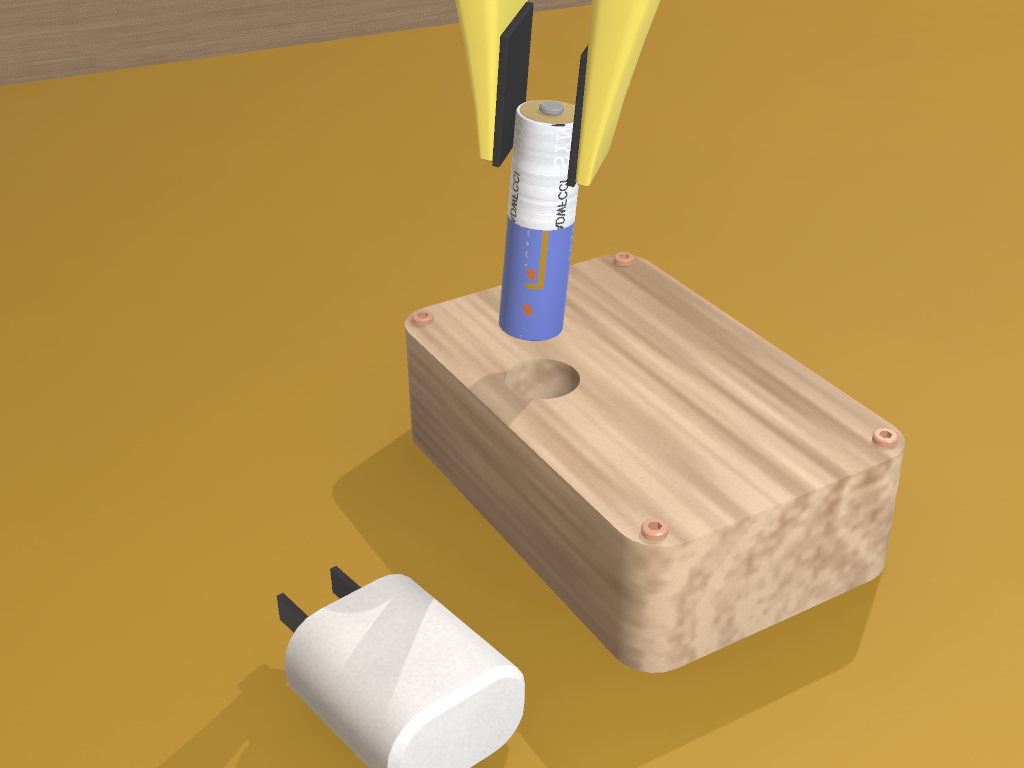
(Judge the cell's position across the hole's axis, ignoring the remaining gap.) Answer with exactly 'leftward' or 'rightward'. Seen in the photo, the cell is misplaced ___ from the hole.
leftward

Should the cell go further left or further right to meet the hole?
right

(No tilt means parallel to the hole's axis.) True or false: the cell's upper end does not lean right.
false

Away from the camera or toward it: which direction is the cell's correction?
Toward the camera.

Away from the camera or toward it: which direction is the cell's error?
Away from the camera.
